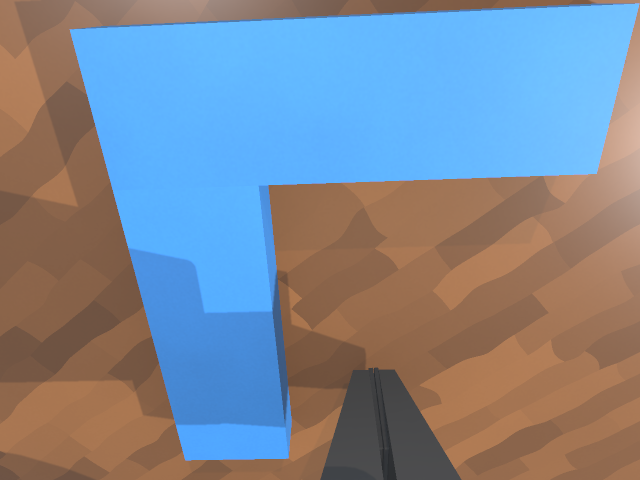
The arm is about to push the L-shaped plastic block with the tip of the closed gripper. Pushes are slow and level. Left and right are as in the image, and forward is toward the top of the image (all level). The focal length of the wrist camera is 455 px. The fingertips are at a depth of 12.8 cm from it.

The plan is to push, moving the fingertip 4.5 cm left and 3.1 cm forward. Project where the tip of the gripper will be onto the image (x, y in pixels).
[199, 294]

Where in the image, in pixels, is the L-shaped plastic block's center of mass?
[281, 220]

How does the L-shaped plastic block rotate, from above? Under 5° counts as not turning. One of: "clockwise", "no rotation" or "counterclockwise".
clockwise

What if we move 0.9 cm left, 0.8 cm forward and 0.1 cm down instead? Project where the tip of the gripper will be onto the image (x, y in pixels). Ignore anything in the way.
[341, 362]
